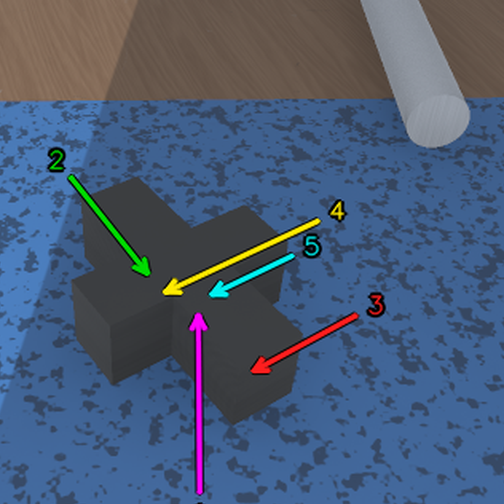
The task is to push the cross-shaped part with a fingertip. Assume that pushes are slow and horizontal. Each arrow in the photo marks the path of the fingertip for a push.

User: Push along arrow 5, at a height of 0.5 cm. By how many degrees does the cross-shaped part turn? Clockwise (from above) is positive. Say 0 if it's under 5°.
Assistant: 0

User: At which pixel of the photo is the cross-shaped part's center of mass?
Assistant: (181, 291)

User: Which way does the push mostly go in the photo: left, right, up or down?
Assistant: left
